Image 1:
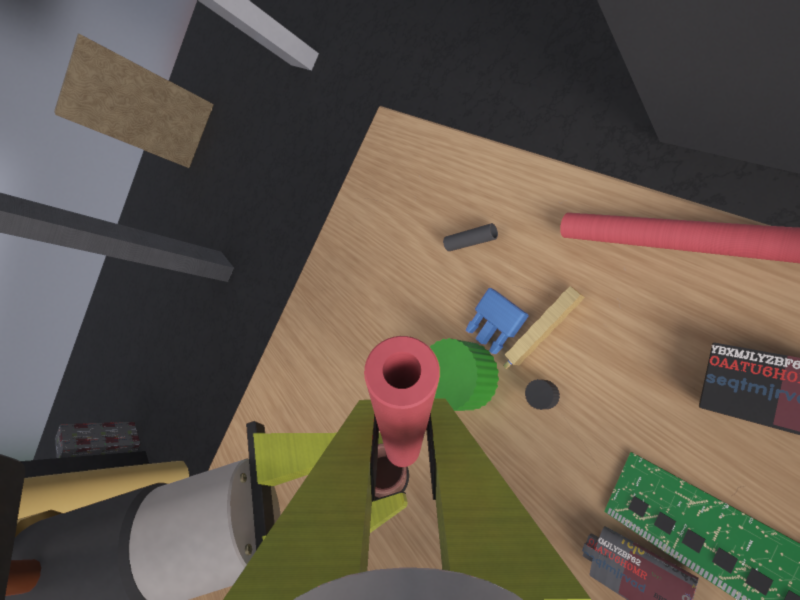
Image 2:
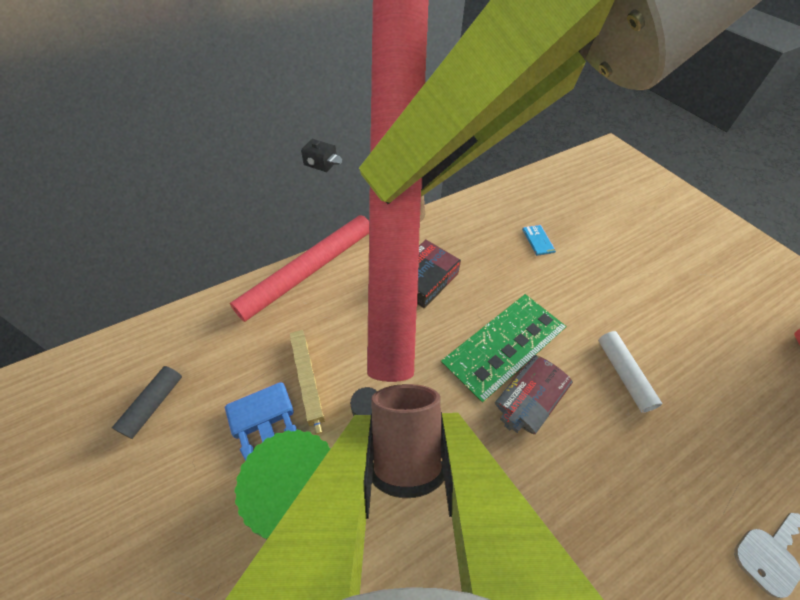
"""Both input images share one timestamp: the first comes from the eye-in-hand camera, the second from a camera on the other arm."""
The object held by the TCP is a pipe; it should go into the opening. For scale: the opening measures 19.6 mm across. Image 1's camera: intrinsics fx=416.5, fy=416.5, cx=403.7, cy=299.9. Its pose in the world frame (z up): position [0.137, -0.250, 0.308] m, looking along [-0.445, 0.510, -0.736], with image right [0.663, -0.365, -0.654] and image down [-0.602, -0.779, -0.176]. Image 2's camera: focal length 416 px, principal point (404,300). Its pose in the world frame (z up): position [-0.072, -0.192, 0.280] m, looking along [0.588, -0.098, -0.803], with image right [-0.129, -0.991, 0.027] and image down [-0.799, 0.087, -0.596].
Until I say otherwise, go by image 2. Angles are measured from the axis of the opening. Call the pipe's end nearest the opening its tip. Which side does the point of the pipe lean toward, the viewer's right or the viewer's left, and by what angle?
The viewer's left, 3°
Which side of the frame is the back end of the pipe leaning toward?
Right
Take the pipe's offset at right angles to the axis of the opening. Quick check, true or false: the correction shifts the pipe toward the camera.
True
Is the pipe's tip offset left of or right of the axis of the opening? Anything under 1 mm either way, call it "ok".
left
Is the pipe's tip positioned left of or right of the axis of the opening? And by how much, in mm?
left, 5.3 mm
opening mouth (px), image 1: (383,467)
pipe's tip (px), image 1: (402,448)
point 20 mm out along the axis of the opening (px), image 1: (381,460)
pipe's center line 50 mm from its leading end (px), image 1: (402,430)
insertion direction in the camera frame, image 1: [0.00, 0.51, 0.86]
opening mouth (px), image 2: (405,396)
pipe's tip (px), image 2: (390,373)
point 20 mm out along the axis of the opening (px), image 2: (404,340)
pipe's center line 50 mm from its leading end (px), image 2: (394,237)
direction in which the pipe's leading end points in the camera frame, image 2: [-0.03, 0.98, 0.19]
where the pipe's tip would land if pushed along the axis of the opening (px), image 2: (390,384)
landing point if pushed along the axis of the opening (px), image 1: (402,450)
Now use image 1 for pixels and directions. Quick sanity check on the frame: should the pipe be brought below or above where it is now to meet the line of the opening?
Below
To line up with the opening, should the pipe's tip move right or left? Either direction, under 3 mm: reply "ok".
left
